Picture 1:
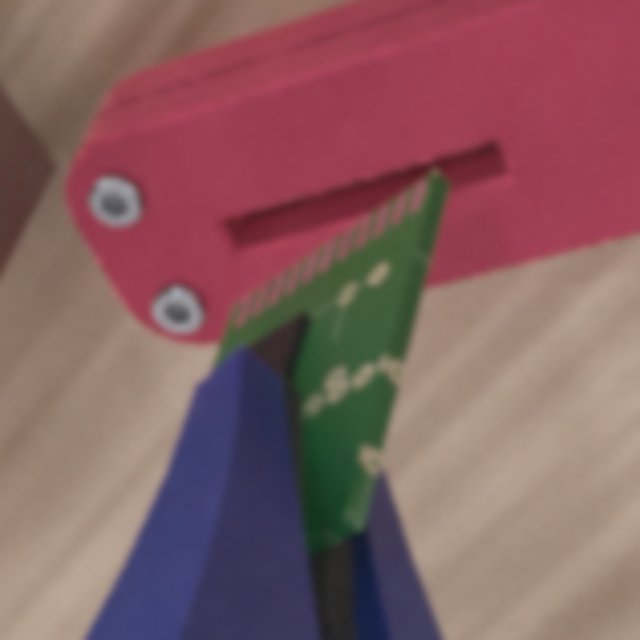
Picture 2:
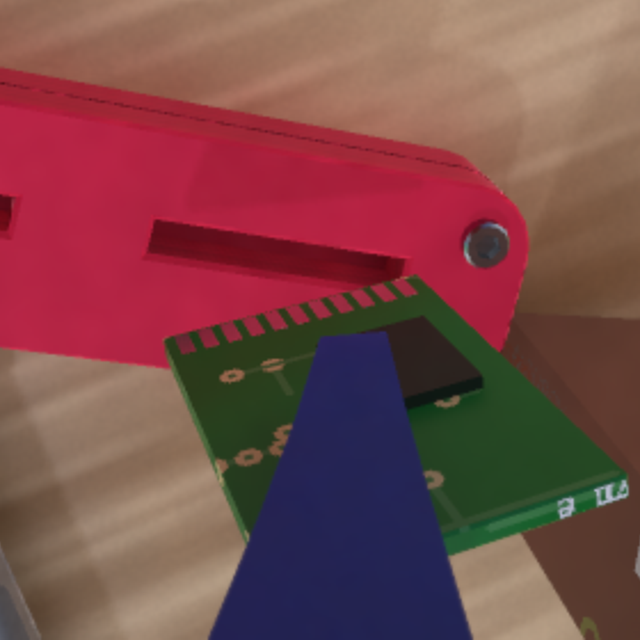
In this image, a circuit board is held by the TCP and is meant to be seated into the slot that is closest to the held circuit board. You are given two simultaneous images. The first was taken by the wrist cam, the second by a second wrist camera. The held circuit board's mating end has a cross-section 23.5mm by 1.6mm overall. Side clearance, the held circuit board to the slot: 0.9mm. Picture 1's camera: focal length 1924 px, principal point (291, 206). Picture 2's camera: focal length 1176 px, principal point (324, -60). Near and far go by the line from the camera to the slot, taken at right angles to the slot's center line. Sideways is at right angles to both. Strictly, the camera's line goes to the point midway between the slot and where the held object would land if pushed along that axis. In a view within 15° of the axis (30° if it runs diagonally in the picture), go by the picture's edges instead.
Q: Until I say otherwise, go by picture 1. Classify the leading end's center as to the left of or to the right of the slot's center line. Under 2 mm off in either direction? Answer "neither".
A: neither
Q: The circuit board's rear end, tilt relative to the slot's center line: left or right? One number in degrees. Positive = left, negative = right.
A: 1
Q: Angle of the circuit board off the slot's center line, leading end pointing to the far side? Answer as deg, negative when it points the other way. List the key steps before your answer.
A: If it were straight, the circuit board would be seen about 36° from end-on
It's seen about 42° from end-on
Its rear end leans 42 - 36 = 6° to the far side, so its leading end points to the near side
=> -6
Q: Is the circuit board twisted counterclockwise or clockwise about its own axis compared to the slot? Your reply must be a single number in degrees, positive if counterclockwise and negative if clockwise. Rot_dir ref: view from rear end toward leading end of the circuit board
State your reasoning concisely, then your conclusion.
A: Across its leading end, its midline runs from (331, 239) to (345, 251)
Matched to the slot, that would run from (334, 237) to (342, 252)
So it's rolled about 21° counterclockwise
=> 21
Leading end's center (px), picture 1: (338, 245)
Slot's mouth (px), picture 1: (362, 201)
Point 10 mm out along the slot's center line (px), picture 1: (343, 271)
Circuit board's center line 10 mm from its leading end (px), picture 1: (311, 330)
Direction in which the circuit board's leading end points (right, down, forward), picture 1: [0.22, -0.63, 0.75]
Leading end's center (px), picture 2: (294, 312)
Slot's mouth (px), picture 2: (280, 258)
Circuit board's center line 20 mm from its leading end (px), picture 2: (373, 421)
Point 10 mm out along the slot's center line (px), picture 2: (301, 304)
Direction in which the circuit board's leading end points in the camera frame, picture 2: [-0.31, -0.10, 0.95]
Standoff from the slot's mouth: 8.4 mm
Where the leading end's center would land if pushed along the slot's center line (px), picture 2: (277, 273)
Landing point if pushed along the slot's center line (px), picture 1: (354, 187)
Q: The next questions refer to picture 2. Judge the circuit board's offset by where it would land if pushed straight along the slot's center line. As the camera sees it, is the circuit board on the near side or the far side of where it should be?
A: the far side
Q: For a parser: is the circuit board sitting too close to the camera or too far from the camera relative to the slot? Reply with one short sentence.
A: It is too far from the camera.
